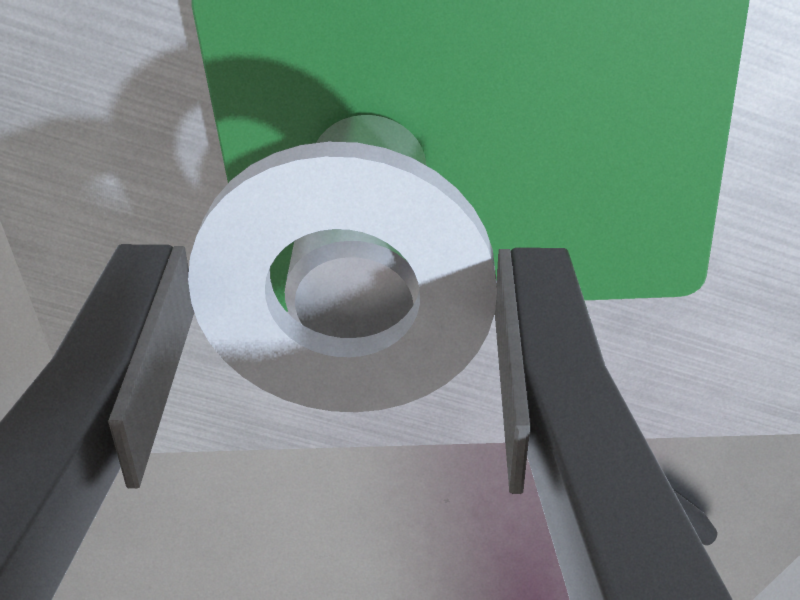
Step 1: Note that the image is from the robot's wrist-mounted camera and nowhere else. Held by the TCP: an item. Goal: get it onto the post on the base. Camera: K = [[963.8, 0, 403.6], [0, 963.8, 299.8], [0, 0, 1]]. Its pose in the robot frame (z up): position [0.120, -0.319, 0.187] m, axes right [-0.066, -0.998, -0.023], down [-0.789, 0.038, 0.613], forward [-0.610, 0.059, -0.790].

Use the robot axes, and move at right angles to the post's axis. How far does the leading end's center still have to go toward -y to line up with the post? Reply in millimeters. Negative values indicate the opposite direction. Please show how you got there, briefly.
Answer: Move to the right ≈ 1.9 mm, along [-0.19, -0.98, 0.00]
Move away from the viewer ≈ 7.5 mm, along [-0.98, 0.19, 0.00]
y: 1.9 × -0.98 + 7.5 × 0.19 = -0.4 mm
So: 0.4
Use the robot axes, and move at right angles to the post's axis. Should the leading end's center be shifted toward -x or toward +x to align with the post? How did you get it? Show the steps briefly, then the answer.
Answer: Move to the right ≈ 1.9 mm, along [-0.19, -0.98, 0.00]
Move away from the viewer ≈ 7.5 mm, along [-0.98, 0.19, 0.00]
x: 1.9 × -0.19 + 7.5 × -0.98 = -7.7 mm
So: -x
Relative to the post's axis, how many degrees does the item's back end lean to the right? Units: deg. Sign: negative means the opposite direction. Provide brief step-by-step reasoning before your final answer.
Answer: Leading end at [345, 277]
10 mm back along its center line: [339, 314]
If it were straight, that would be at [340, 317]
The difference has a component of 1.0 px to the left
At about 6.75 px/mm, that's 1.0 / 6.75 = 0.1 mm
Its back end leans asin(0.1 / 10) = 1° that way, so its leading end points to the right
So: -1
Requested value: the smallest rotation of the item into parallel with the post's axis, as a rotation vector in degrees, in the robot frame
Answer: [0, -3, 0]
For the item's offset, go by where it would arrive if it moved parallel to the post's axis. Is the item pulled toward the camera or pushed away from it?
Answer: pulled
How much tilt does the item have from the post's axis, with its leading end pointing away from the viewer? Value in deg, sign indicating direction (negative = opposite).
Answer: 3
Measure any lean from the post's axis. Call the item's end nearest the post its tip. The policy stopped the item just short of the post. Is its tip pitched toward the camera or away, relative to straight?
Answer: Its tip is pitched away from the camera.
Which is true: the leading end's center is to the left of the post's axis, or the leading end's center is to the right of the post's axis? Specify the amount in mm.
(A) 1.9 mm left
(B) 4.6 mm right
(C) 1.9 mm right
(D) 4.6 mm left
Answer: A
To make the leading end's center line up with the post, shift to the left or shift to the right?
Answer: Right
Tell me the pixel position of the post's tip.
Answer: [354, 305]
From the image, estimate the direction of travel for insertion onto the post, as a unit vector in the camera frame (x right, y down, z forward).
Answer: [0.02, -0.61, 0.79]
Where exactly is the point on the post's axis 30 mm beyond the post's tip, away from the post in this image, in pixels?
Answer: [340, 438]
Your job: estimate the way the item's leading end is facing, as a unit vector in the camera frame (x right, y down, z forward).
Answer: [0.03, -0.57, 0.82]
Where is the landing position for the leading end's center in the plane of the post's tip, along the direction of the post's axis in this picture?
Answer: [346, 267]
